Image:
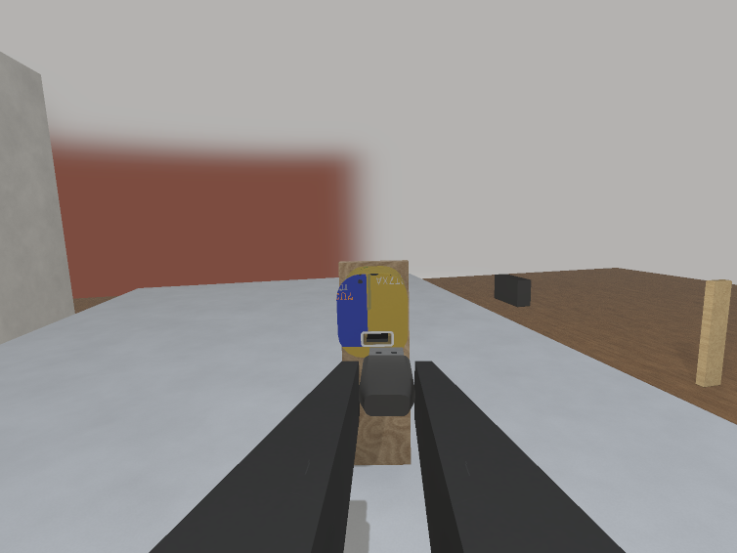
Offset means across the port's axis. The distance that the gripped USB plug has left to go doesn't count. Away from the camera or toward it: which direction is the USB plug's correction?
Away from the camera.
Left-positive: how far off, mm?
-3.8 mm
